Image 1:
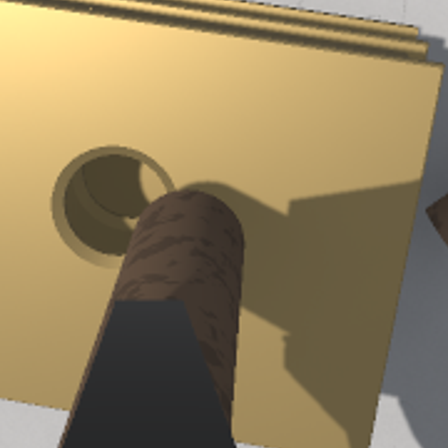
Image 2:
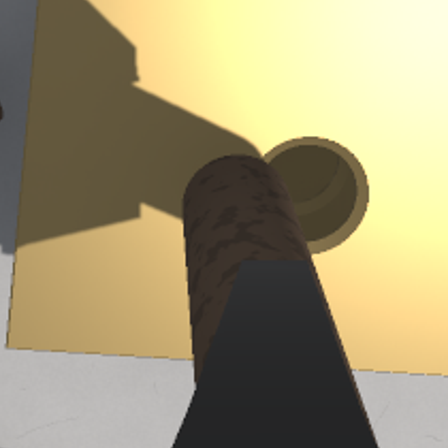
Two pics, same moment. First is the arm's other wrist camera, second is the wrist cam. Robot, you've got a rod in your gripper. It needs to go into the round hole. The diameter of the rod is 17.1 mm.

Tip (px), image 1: [188, 242]
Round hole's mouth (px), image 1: [115, 208]
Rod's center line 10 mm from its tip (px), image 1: [183, 268]
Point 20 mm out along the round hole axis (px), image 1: [94, 256]
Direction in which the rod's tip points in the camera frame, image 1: [0.11, -0.20, 0.97]
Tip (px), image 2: [236, 206]
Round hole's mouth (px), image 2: [307, 196]
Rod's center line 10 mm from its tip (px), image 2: [241, 231]
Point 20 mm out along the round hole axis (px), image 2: [327, 245]
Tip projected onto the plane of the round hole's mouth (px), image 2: [232, 187]
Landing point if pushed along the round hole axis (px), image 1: [192, 223]
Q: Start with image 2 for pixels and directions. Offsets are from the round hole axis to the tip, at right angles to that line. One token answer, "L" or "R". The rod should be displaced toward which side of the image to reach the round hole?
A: R
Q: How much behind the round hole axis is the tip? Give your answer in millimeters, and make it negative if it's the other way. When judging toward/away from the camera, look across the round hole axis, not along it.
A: -5
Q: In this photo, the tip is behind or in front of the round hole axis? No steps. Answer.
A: In front
